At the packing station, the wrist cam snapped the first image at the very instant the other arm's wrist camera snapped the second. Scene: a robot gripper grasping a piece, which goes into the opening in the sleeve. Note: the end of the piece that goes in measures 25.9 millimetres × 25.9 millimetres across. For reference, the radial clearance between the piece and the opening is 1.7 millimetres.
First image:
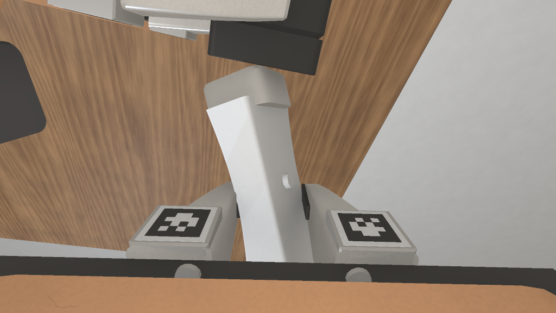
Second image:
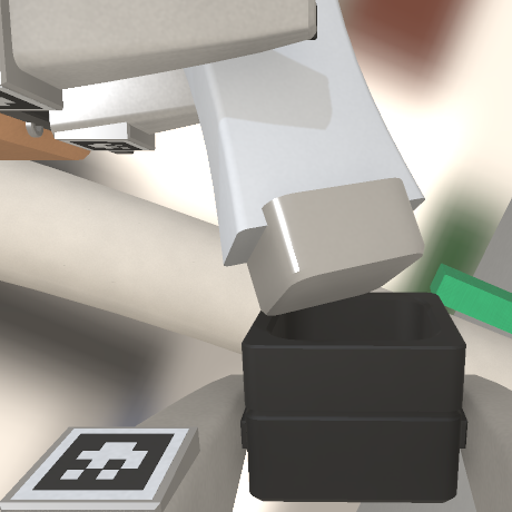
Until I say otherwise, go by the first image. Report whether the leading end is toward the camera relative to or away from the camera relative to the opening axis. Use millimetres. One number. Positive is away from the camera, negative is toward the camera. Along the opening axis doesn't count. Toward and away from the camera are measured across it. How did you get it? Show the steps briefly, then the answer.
The first image: leading end at (244, 80), opening at (263, 64)
The second image: leading end at (341, 286), opening at (353, 314)
Let g be the gap along the axis, d the offset away from the first image's camera, and s the offset to the right in the first image
s ≈ -6.4 mm
In the first image it looks 7.1 mm out along the axis: 1.0 g - 0.02 d = 7.1
In the second image it looks -2.2 mm across the axis (right is positive): 1.0 d + 0.06 s = -2.2
Solving: g = 7.1 mm, d = -1.8 mm
Answer: -1.8
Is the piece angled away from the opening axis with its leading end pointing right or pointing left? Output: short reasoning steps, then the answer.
Leading end at (244, 80)
50 mm back along its center line: (273, 203)
If it were straight, that would be at (228, 193)
The difference has a component of 43.9 px right
At about 2.36 px/mm, that's 43.9 / 2.36 = 18.6 mm
Its tail end leans asin(18.6 / 50) = 22° that way, so its leading end points left
Answer: left
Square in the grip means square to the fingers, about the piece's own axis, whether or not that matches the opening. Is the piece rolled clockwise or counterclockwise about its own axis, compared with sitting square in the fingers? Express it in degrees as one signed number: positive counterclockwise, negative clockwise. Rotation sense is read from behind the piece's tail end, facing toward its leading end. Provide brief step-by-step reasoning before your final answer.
Across its leading end, its midline runs from (220, 89) to (271, 69)
Square in the fingers, that would run from (214, 87) to (275, 73)
So it's rolled about 27° counterclockwise
Answer: 27
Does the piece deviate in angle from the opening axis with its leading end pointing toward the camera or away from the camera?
away
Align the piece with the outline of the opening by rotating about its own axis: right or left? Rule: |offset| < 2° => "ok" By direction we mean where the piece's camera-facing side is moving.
right
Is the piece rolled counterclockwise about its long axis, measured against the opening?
yes
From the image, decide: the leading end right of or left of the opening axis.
left
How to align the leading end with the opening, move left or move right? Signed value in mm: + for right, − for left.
6.4
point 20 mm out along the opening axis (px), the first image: (255, 114)
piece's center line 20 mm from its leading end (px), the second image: (308, 184)
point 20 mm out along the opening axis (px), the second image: (354, 209)
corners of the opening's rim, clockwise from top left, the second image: (286, 295), (421, 296), (440, 339), (266, 338)
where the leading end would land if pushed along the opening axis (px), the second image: (341, 324)
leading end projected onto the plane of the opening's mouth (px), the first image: (247, 61)
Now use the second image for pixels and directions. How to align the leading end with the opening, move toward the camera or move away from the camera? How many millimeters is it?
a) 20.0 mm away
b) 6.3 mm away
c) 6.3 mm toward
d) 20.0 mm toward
b
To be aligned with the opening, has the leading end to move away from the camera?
yes
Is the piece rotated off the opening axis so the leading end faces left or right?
right
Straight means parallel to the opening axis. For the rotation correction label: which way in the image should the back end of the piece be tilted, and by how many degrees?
Right, 18°
